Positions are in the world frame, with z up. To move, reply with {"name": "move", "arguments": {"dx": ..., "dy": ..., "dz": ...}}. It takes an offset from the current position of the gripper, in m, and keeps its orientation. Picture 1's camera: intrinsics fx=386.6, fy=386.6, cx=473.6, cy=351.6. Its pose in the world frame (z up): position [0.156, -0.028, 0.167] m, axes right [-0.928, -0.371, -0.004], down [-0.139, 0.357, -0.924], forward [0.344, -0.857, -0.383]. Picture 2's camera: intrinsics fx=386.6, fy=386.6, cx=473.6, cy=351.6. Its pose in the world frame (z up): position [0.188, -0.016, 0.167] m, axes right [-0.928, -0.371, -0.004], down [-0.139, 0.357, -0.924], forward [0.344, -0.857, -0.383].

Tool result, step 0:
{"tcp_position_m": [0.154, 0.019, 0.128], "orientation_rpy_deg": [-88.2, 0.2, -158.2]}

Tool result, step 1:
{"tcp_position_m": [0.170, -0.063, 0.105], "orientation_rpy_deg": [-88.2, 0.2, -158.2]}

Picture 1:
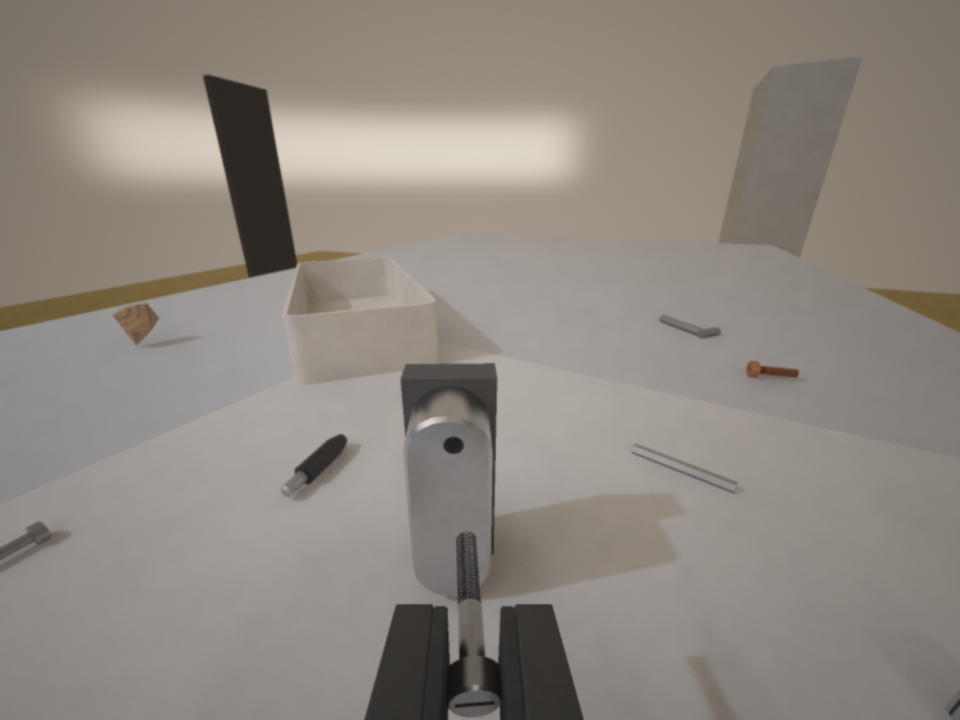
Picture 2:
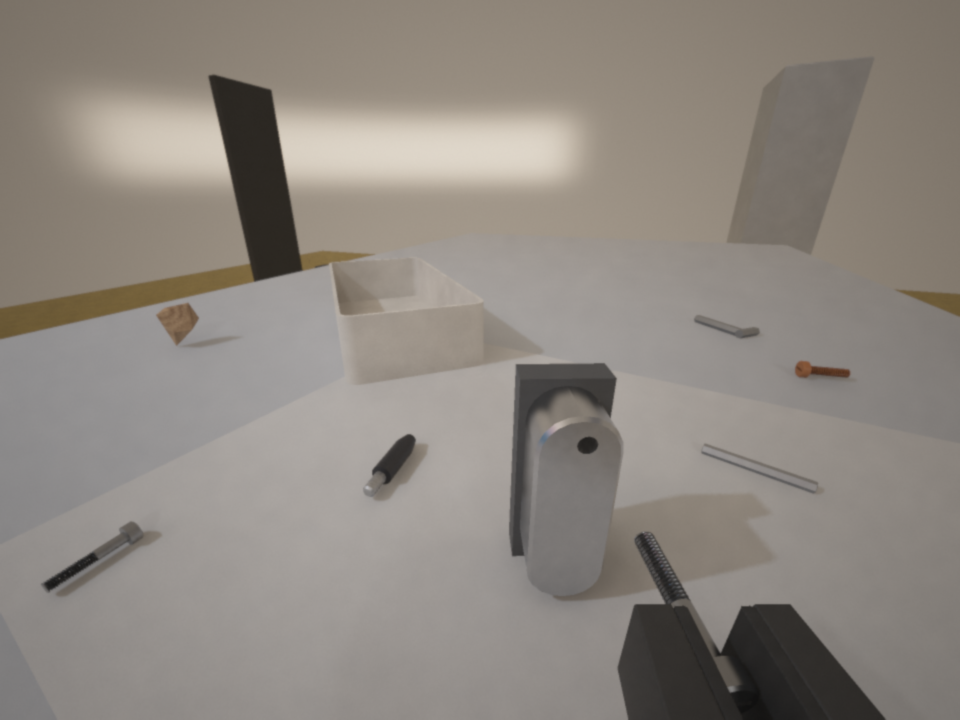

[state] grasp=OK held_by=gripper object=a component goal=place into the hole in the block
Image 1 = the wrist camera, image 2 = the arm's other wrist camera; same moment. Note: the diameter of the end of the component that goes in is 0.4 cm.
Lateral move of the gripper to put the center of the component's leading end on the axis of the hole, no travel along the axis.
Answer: {"name": "move", "arguments": {"dx": 0.003, "dy": 0.001, "dz": 0.002}}
